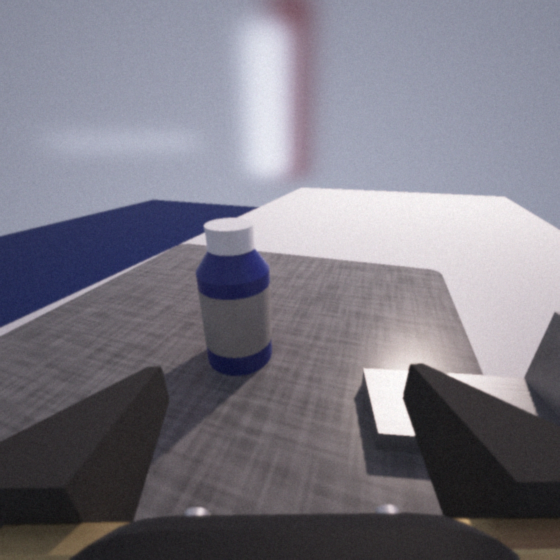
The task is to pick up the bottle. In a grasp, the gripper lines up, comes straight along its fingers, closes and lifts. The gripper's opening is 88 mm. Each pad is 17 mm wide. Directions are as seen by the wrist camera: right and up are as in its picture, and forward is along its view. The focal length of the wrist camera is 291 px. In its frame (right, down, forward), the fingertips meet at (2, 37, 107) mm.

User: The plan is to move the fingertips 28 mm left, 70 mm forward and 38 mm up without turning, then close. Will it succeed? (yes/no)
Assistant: yes
